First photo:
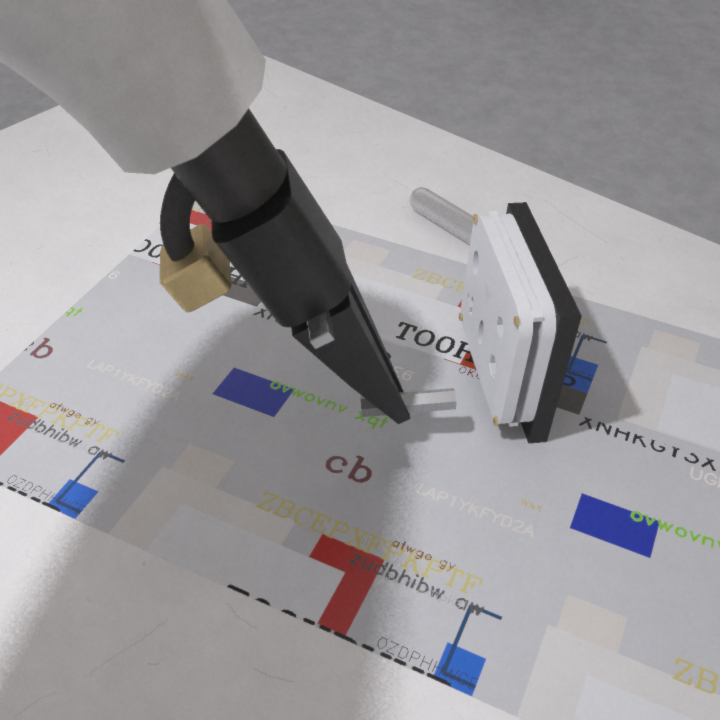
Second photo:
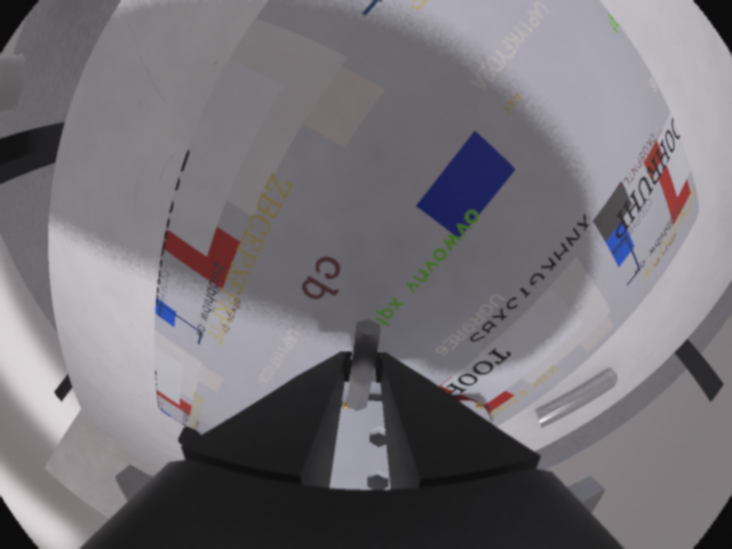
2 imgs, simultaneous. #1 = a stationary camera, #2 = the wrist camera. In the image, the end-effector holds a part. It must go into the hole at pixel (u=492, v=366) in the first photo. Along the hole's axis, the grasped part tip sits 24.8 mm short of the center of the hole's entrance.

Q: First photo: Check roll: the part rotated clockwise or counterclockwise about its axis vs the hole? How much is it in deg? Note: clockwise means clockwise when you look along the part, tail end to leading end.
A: 3 degrees counterclockwise
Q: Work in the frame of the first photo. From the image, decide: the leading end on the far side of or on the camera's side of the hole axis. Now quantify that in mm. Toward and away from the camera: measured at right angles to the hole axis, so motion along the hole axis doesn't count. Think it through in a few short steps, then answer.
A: The first photo: leading end at (454, 398), hole at (492, 366)
The second photo: leading end at (357, 402), hole at (379, 437)
Let g be the gap along the axis, d the offset away from the first photo's camera, and s the offset downward in the first photo
s ≈ 17.2 mm
In the first photo it looks 23.0 mm out along the axis: 0.96 g + 0.27 d = 23.0
In the second photo it looks -15.6 mm across the axis (right is positive): 0.62 d - 0.79 s = -15.6
Solving: g = 24.9 mm, d = -3.2 mm
Answer: 3.2 mm to the camera's side
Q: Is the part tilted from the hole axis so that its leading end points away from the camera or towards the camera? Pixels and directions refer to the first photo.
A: Towards
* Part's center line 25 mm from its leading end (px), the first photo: (411, 402)
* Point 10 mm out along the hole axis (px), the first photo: (476, 367)
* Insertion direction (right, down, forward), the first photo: [0.99, -0.07, 0.11]
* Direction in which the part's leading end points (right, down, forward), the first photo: [1.00, -0.09, -0.02]
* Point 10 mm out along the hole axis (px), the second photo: (380, 429)
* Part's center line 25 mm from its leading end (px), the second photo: (361, 373)
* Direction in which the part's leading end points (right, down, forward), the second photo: [-0.11, 0.91, 0.39]
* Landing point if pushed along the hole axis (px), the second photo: (357, 423)
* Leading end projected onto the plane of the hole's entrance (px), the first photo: (496, 395)
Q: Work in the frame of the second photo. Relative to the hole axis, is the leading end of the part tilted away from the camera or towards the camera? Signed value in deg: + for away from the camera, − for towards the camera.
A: -6
